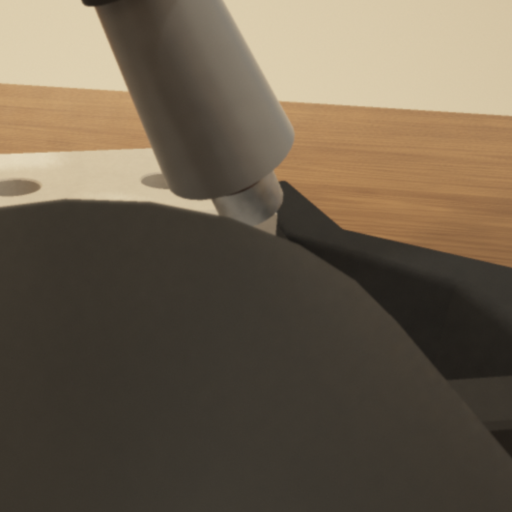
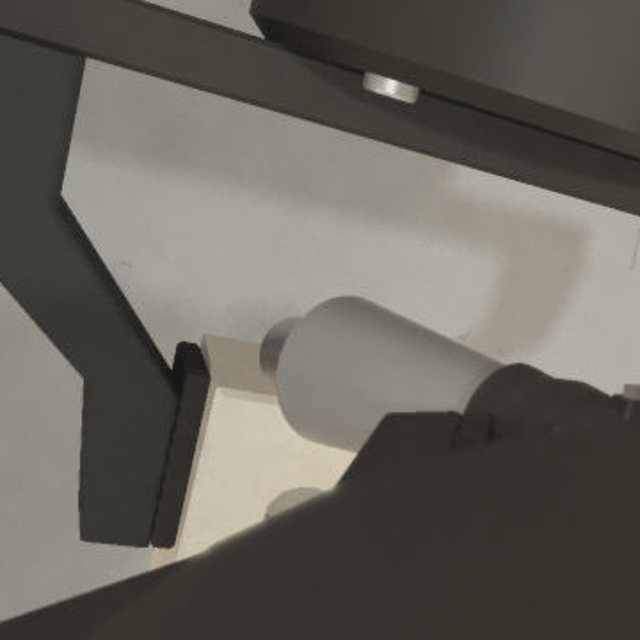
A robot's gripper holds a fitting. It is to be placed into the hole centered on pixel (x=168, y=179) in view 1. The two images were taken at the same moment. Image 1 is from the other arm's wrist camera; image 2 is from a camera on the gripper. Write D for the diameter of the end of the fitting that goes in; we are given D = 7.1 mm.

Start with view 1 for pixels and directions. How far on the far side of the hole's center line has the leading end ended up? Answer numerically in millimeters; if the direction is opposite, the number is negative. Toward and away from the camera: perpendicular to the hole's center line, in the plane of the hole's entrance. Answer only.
-16

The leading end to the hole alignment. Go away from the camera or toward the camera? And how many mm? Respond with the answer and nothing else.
16 mm away

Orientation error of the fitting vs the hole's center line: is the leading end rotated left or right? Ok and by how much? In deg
24.3 deg right

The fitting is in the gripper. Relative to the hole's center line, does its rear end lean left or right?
Left

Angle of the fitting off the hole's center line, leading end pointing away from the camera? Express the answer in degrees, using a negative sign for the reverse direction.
17.8

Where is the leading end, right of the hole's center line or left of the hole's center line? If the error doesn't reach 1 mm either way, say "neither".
Right

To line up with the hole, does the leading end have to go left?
Yes
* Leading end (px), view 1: [251, 206]
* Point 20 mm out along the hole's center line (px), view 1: [171, 24]
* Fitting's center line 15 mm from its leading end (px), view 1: [197, 91]
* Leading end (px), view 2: [290, 352]
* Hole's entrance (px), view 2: [302, 520]
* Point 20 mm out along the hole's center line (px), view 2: [336, 622]
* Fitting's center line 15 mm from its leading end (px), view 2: [400, 392]
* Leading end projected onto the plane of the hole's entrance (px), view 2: [286, 343]
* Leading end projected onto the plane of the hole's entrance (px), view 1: [250, 228]
